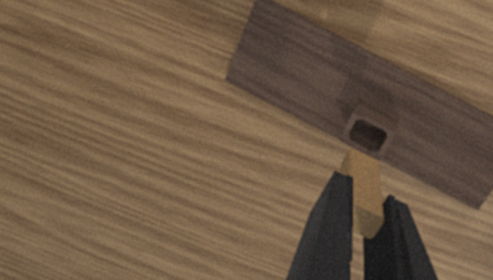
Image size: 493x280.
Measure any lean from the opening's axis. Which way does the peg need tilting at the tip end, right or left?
Right
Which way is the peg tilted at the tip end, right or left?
Left
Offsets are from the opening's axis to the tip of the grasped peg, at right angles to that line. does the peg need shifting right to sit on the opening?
no
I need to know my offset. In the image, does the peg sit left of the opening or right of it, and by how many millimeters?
Right of it, 0.8 mm
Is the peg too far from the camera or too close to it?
Too far from the camera, by 1.4 mm.
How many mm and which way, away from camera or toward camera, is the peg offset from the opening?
1.4 mm away from the camera.
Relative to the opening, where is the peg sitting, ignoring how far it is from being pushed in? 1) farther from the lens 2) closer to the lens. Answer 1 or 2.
1
